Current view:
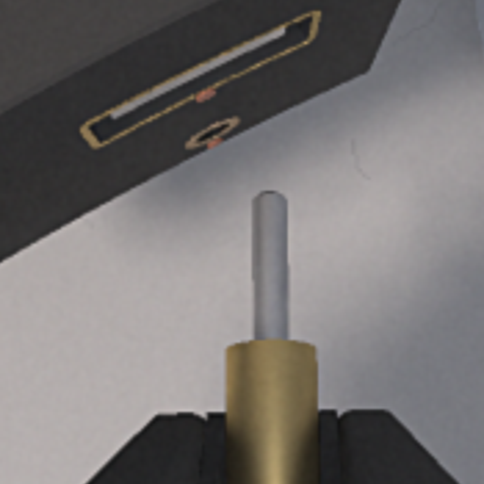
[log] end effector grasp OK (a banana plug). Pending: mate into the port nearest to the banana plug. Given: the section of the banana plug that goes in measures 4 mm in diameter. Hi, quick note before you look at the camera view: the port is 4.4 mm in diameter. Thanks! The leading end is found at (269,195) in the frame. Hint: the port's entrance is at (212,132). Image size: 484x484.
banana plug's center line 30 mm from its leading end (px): (272,459)
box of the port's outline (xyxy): [195, 123, 229, 142]
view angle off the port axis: 78°
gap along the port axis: 9.5 mm
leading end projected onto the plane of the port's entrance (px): (231,123)
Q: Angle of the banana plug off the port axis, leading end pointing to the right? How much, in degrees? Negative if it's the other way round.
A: 25
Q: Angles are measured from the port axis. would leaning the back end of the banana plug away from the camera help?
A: yes
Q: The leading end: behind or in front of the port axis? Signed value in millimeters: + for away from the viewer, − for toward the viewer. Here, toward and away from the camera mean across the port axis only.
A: 0.4
